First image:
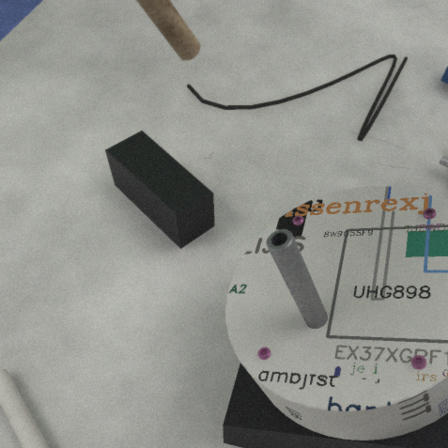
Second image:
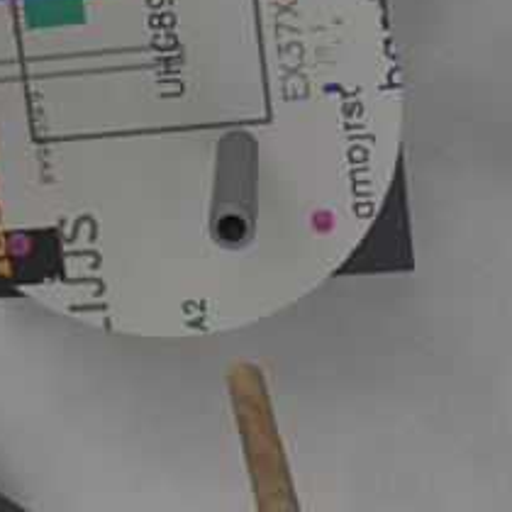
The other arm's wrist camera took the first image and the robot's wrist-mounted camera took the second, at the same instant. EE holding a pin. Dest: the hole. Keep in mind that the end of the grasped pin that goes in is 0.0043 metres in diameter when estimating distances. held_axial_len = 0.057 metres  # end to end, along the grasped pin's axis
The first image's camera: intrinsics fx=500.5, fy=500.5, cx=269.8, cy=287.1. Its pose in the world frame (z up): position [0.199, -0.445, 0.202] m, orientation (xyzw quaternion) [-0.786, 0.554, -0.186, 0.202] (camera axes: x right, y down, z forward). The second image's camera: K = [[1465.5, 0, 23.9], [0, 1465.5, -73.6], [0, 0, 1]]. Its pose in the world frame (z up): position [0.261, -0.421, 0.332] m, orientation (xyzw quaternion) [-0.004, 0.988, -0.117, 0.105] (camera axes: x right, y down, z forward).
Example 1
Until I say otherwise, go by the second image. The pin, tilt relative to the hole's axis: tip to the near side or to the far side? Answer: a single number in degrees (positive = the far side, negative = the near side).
-6

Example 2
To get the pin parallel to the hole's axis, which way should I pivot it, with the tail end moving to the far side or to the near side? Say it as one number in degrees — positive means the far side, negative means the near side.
-6

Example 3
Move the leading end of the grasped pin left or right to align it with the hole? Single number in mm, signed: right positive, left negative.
-2.8

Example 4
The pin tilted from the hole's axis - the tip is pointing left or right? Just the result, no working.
left

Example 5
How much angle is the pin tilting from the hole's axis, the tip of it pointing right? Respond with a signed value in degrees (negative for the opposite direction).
-10

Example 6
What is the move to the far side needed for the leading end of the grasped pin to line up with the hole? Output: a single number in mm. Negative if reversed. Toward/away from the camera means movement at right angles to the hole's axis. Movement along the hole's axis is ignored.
2.4
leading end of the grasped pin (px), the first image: (192, 53)
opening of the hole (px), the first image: (279, 239)
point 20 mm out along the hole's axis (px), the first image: (253, 183)
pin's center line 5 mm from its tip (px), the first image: (174, 29)
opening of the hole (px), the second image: (232, 228)
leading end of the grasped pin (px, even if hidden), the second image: (244, 376)
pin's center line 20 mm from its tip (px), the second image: (271, 483)
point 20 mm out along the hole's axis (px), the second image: (228, 279)
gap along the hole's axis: 54.1 mm
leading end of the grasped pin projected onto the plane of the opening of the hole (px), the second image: (250, 215)
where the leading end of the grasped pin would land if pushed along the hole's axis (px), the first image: (283, 248)
